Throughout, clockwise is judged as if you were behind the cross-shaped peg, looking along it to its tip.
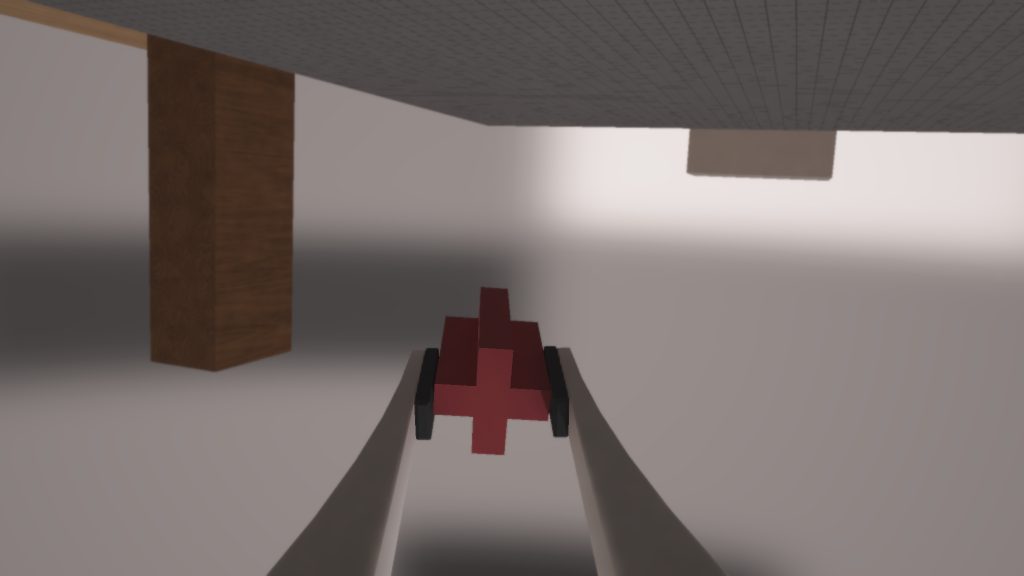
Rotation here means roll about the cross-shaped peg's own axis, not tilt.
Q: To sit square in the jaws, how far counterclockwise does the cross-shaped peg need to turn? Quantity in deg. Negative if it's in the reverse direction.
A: 5

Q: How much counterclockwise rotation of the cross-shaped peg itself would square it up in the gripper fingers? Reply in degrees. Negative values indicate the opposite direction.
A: 5
